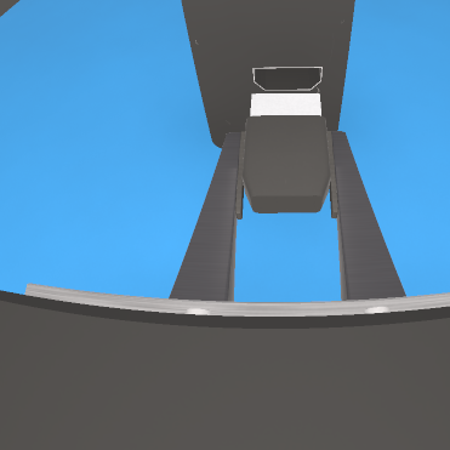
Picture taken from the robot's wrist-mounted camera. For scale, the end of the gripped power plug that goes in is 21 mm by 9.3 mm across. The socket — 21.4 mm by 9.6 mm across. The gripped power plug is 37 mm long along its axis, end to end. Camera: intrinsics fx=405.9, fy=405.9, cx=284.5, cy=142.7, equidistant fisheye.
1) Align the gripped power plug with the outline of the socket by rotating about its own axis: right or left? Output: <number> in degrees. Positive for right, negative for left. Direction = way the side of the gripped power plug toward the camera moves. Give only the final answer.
0

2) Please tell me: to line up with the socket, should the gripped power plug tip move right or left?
right

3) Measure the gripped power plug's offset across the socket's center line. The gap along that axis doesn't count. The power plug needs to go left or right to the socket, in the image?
Right

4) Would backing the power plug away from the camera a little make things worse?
Yes

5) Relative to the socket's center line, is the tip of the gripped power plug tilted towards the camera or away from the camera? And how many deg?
0°
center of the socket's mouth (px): (287,79)
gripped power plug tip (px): (285,103)
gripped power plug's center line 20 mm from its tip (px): (286,154)
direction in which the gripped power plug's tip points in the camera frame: [-0.01, -0.79, 0.61]
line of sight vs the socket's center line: 43°
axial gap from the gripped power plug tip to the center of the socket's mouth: 7 mm
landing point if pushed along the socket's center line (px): (285,86)
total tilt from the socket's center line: 0°
